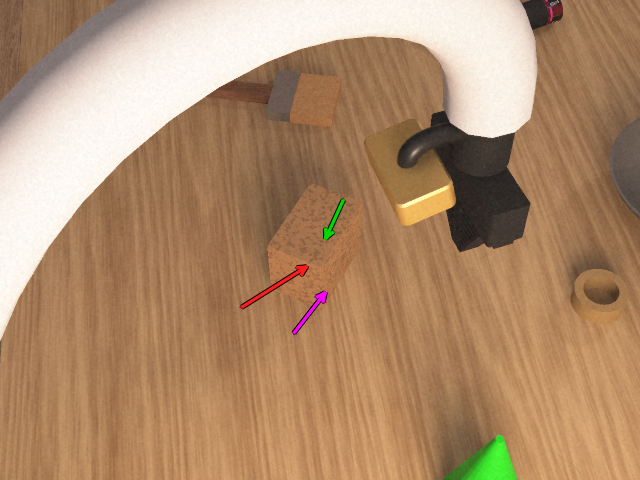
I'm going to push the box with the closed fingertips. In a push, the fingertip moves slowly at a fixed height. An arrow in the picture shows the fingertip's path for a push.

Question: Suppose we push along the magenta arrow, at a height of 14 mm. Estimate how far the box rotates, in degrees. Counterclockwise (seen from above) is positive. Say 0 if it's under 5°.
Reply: 12
